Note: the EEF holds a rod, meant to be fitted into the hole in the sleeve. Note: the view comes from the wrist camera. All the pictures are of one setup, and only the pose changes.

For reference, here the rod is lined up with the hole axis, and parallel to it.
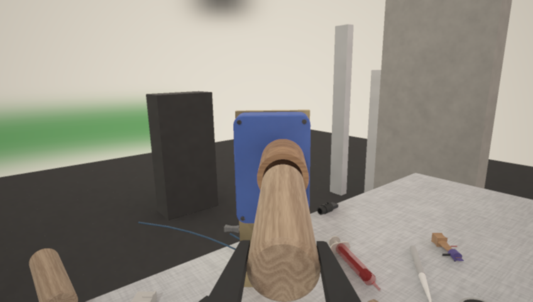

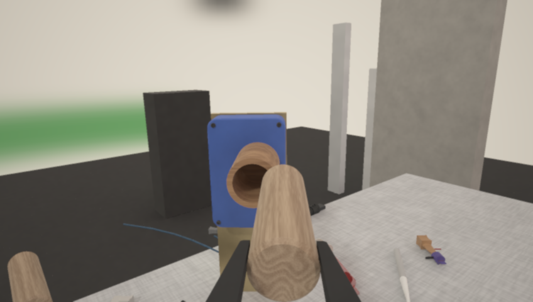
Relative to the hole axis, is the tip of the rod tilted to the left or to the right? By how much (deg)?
0°

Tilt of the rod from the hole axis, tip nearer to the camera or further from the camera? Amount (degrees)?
0°
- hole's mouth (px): [252, 183]
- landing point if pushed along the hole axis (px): [282, 181]
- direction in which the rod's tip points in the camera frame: [0.06, -0.24, 0.97]

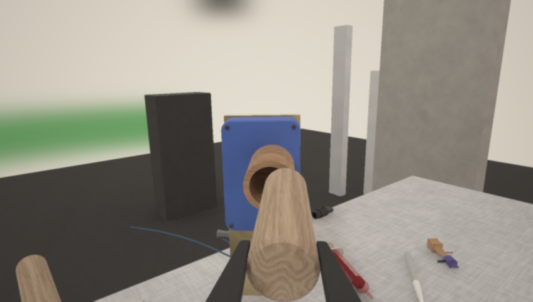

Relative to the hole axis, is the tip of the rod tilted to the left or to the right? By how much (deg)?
1° right

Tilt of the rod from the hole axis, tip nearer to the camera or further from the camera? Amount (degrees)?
2° further
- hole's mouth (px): [269, 186]
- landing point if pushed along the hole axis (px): [285, 186]
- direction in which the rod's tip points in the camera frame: [0.08, -0.20, 0.98]

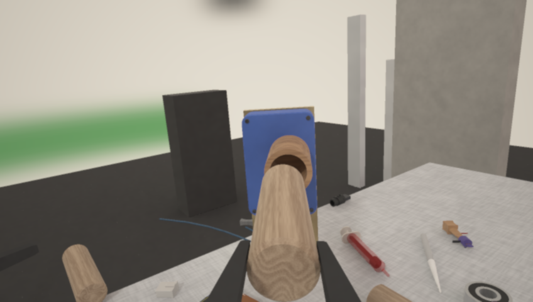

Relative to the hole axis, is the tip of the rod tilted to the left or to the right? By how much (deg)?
2° left

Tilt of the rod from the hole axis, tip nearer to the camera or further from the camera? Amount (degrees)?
1° further
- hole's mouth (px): [288, 172]
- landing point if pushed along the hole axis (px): [284, 170]
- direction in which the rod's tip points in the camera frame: [0.06, -0.24, 0.97]

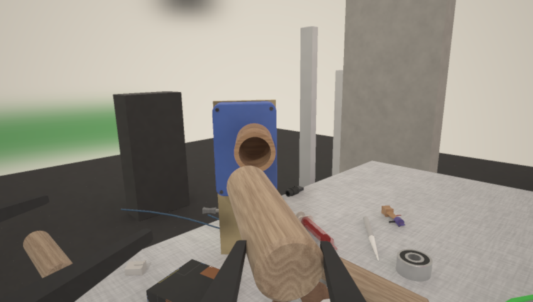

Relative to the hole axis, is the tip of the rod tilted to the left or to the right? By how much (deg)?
10° left

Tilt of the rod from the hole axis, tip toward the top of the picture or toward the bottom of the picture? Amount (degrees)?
0°
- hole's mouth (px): [254, 152]
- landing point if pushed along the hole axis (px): [248, 158]
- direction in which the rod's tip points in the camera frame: [-0.21, -0.23, 0.95]

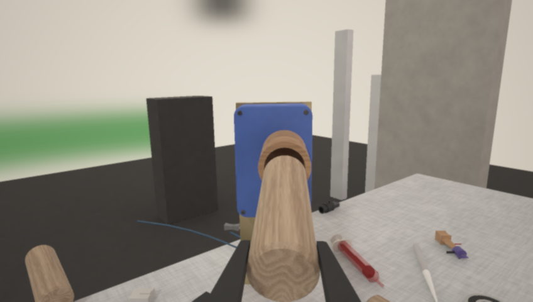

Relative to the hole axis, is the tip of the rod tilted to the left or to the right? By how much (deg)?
1° right

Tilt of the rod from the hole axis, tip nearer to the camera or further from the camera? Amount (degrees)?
5° nearer
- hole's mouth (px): [284, 167]
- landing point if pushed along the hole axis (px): [284, 171]
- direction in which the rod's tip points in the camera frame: [0.07, -0.31, 0.95]

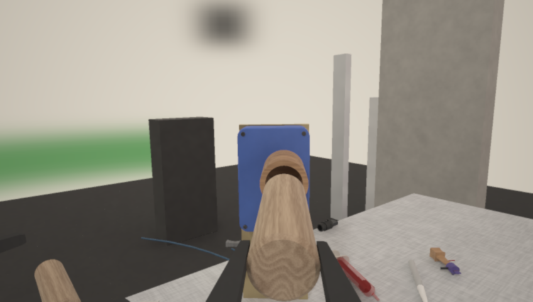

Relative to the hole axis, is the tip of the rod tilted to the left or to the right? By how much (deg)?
0°

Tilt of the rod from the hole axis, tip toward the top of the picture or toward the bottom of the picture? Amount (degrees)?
0°
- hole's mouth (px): [283, 184]
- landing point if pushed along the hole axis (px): [283, 184]
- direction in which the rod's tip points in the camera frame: [0.07, -0.15, 0.99]

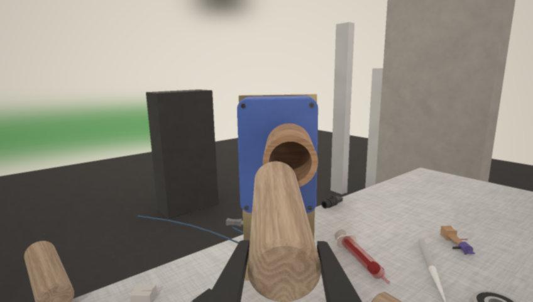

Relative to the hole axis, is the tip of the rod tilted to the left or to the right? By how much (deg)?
3° left

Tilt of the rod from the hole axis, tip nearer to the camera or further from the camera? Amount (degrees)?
2° nearer
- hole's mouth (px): [290, 162]
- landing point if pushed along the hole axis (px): [275, 179]
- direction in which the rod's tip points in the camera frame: [0.00, -0.26, 0.97]
